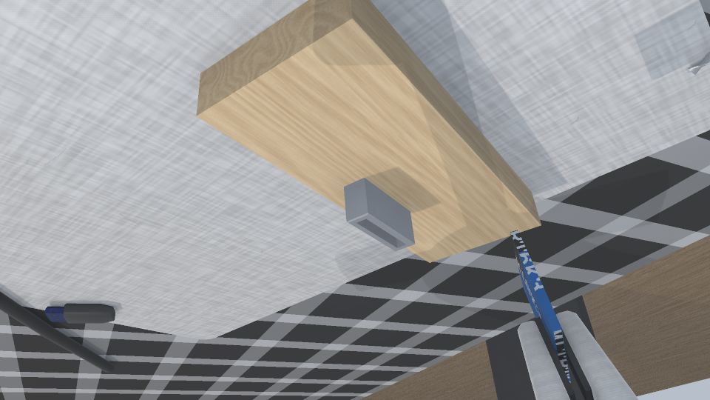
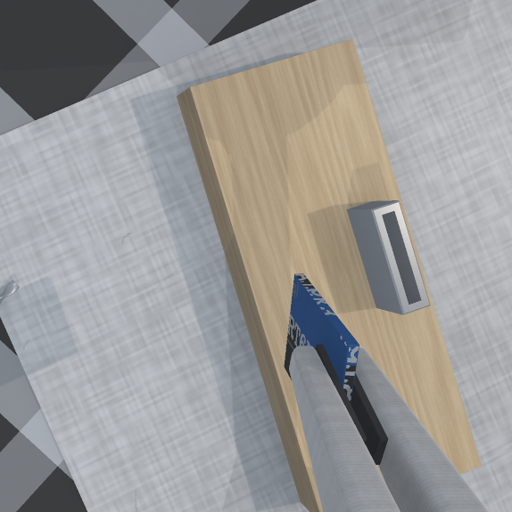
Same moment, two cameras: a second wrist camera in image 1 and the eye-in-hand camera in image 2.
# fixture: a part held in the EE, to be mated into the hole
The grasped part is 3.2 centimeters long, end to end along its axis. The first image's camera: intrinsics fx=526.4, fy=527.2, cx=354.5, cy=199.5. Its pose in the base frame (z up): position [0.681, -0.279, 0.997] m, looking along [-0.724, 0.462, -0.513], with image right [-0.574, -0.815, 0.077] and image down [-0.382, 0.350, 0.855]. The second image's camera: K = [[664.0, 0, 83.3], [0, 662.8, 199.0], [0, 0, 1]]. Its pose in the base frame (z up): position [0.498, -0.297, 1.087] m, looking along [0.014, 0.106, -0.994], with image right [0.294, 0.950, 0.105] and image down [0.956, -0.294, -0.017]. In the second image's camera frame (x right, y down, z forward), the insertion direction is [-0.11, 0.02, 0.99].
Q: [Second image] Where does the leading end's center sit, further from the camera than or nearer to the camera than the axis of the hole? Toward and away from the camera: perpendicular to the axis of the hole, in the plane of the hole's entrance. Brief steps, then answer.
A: The second image: leading end at (293, 320), hole at (401, 257)
The first image: leading end at (520, 259), hole at (382, 234)
Let g be the gap along the axis, d the offset away from the second image's camera, and s the offset downward in the second image
s ≈ 21.4 mm
In the second image it looks -21.1 mm out along the axis: 0.53 g + 0.85 d - 0.09 s = -21.1
In the first image it looks 11.3 mm out along the axis: 0.89 g - 0.45 s = 11.3
Solving: g = 23.5 mm, d = -37.2 mm
So: nearer
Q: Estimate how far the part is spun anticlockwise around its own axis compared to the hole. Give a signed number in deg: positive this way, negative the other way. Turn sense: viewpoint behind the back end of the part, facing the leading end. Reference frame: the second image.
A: -17
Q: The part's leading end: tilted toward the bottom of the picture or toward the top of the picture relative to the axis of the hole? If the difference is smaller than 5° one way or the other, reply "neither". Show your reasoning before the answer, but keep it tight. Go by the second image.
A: Leading end at (293, 320)
10 mm back along its center line: (307, 342)
If it were straight, that would be at (312, 328)
The difference has a component of 15.2 px toward the bottom of the picture
At about 4.62 px/mm, that's 15.2 / 4.62 = 3.3 mm
Its back end leans asin(3.3 / 10) = 19° that way, so its leading end points toward the top of the picture
So: up
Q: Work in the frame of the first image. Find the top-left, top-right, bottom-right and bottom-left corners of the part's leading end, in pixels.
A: (509, 231), (517, 229), (529, 284), (522, 286)
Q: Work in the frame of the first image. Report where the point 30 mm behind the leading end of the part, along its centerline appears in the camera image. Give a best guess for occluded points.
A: (559, 351)
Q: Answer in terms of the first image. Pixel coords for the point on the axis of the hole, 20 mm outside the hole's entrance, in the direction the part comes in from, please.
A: (389, 289)
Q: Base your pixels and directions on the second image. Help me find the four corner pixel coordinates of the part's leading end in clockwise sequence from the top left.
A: (294, 273), (303, 273), (292, 366), (283, 366)
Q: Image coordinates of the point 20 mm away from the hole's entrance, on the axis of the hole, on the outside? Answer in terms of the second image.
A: (449, 263)
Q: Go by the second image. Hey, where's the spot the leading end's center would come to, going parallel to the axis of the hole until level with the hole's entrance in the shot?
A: (256, 306)
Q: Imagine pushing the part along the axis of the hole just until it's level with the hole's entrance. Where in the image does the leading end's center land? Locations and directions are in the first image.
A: (501, 188)
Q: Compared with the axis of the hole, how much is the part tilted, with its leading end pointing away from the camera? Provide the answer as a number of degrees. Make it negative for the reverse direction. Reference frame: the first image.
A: +19
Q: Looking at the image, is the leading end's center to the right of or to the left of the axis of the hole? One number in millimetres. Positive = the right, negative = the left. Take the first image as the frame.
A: +39.8
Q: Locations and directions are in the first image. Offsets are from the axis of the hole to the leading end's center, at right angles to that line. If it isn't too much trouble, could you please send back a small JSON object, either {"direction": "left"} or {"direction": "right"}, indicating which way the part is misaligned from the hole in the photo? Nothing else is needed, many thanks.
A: {"direction": "right"}
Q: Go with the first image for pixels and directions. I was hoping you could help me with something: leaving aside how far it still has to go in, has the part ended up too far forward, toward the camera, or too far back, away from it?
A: forward
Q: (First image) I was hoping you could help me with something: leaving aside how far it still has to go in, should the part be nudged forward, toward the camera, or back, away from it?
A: back
